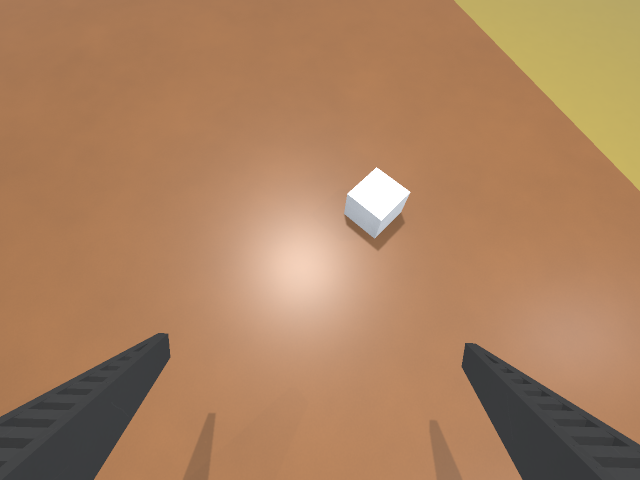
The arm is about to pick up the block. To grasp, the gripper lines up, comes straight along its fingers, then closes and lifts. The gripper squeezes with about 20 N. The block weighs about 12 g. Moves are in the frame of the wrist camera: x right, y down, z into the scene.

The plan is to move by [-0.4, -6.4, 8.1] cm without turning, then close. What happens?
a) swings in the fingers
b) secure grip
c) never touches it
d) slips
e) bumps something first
e
